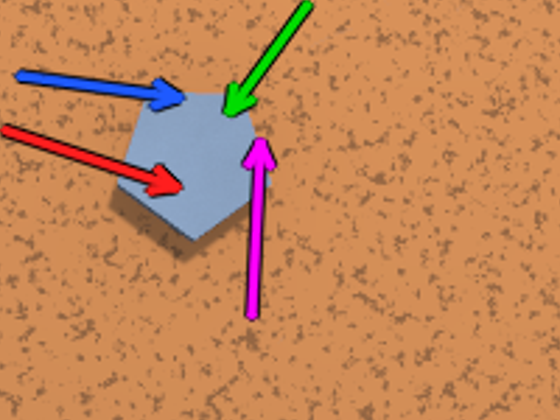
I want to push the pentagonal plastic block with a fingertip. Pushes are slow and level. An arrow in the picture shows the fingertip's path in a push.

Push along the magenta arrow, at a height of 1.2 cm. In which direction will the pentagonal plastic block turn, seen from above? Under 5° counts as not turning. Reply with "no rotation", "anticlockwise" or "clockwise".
anticlockwise
